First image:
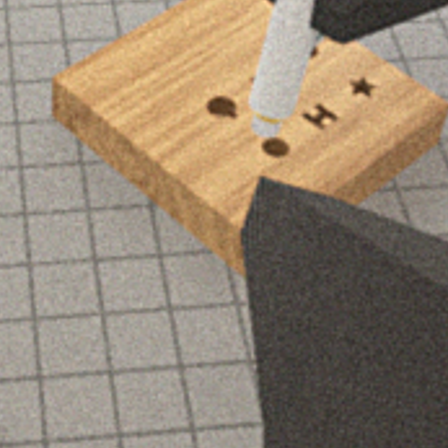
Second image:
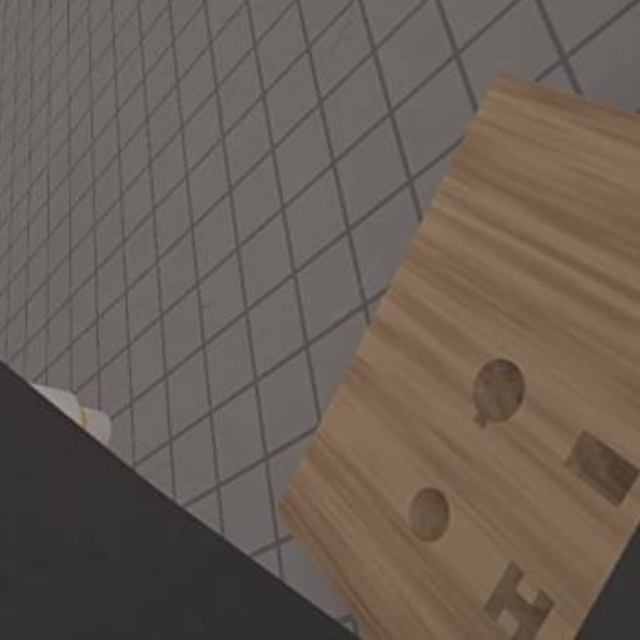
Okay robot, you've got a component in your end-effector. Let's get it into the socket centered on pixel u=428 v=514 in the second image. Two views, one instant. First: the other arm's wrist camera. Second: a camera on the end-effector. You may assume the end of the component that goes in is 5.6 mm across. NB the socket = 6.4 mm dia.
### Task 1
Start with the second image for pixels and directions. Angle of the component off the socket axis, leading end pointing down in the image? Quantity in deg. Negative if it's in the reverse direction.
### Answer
-3
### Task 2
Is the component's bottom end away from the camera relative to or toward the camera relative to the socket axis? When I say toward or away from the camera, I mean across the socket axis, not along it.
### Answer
away
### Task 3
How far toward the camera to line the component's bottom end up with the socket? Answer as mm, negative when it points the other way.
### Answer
+25.1
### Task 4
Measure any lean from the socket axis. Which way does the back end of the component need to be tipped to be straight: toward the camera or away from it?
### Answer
The back end needs to be tipped away from the camera.
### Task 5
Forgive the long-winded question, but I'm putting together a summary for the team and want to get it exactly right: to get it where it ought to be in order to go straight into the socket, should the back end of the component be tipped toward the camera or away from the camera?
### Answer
Away
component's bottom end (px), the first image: (265, 129)
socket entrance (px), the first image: (275, 147)
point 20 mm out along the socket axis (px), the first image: (288, 84)
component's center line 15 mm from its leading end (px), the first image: (282, 67)
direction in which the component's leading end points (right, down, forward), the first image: [-0.12, 0.76, 0.64]
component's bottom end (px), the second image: (100, 431)
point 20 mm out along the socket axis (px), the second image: (274, 471)
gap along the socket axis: 30.2 mm
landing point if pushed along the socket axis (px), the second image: (296, 486)
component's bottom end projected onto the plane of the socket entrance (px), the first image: (246, 226)
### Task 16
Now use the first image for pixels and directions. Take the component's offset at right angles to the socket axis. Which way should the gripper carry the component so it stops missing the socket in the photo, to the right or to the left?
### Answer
It should carry it to the right.
